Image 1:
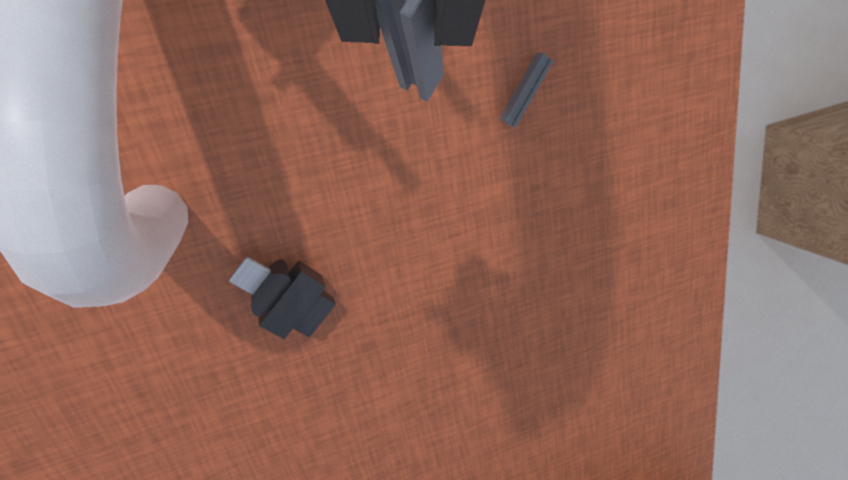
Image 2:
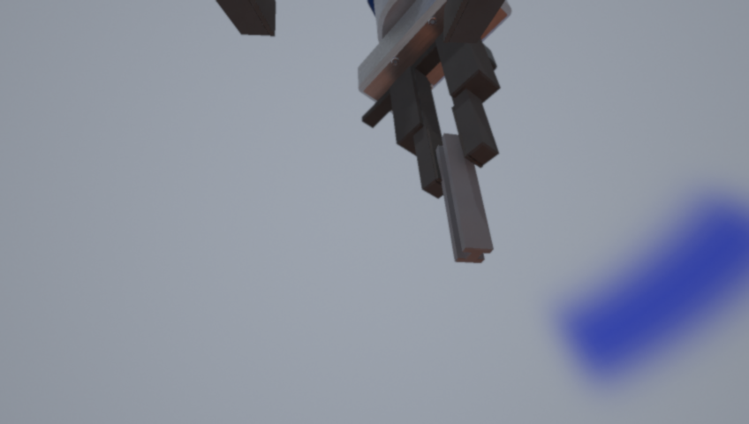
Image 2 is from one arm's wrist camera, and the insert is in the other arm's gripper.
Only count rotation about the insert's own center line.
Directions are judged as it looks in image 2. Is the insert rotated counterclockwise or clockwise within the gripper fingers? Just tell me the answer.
counterclockwise
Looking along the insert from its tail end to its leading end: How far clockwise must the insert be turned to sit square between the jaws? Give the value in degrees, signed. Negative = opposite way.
-28
